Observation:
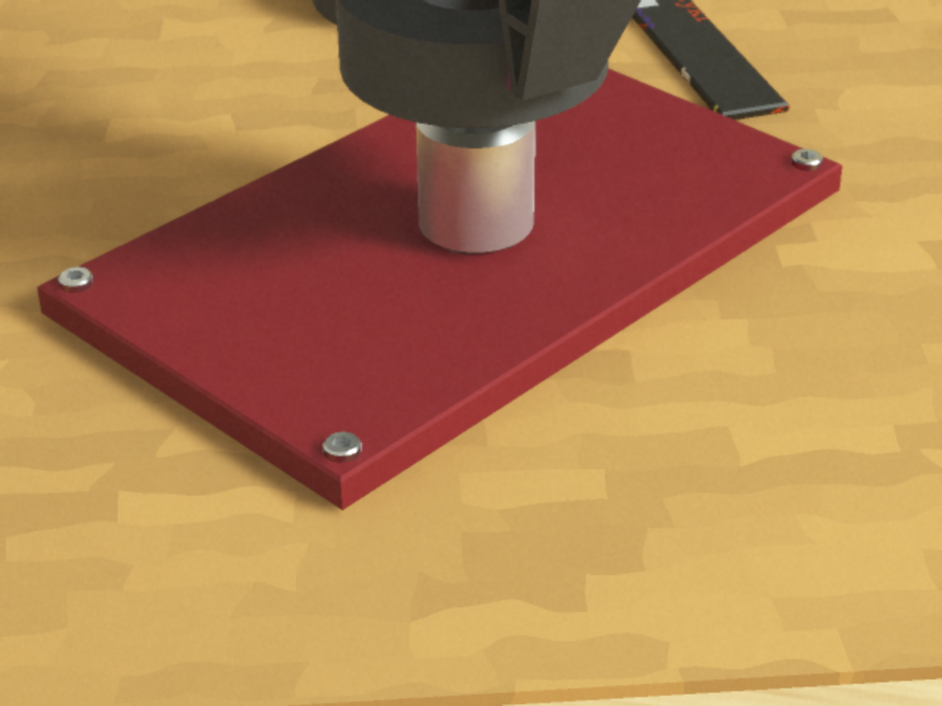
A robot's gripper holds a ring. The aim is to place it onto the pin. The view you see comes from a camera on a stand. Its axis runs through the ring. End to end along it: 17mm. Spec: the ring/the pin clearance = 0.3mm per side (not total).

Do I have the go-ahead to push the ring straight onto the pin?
Yes. It's lined up and straight, so guide it straight on.
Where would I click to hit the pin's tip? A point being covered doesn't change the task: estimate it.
[475, 109]
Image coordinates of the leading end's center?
[473, 64]
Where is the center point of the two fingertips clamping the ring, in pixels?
[467, 25]
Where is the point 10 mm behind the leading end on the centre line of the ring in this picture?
[473, 16]
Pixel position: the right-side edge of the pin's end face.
[524, 109]
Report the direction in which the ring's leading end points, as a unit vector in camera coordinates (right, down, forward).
[0.01, 0.81, 0.58]
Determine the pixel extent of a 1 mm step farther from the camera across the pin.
2.5
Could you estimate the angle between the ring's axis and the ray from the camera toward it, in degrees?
63.2 degrees
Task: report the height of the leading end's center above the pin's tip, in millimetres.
10.0 mm
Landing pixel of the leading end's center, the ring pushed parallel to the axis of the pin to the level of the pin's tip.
[474, 110]
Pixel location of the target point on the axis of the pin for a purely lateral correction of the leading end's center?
[475, 63]
